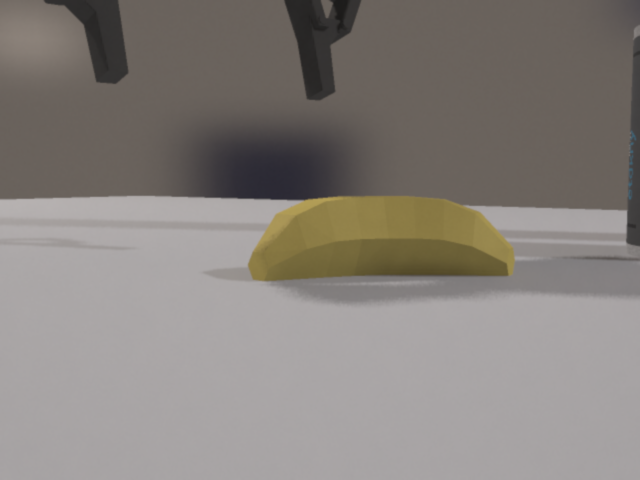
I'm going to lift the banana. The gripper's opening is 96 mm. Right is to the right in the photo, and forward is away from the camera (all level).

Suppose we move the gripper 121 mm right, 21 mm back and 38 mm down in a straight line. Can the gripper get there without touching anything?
Yes.
